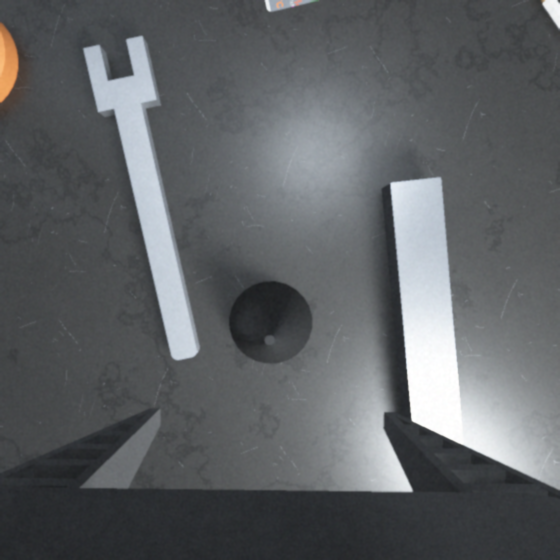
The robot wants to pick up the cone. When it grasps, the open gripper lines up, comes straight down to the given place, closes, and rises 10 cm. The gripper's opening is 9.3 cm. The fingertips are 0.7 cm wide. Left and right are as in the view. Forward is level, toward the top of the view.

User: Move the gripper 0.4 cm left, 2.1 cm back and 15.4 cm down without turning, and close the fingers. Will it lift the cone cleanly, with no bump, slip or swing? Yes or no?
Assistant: No
